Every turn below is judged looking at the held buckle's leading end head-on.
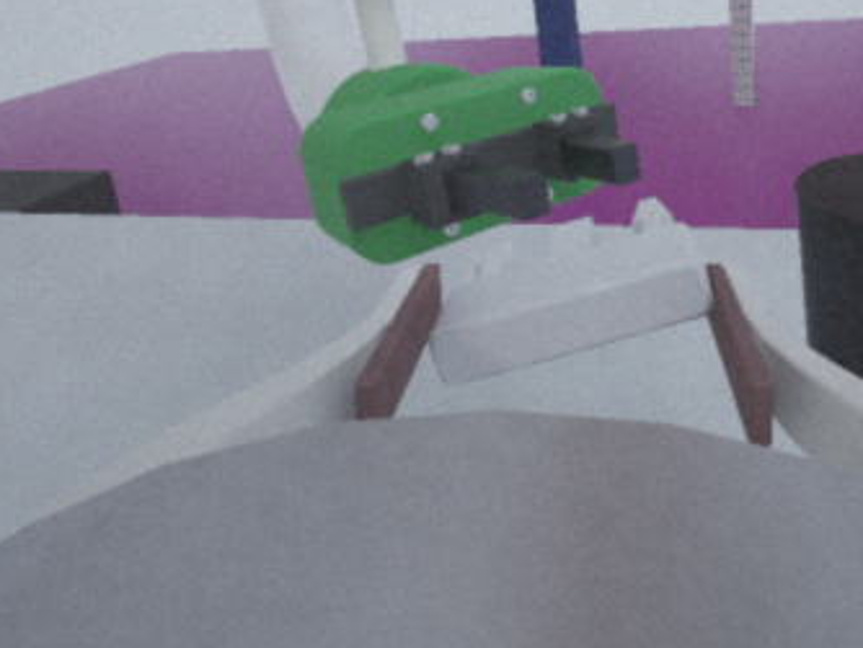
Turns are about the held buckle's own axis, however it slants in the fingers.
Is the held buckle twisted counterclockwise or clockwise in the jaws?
clockwise
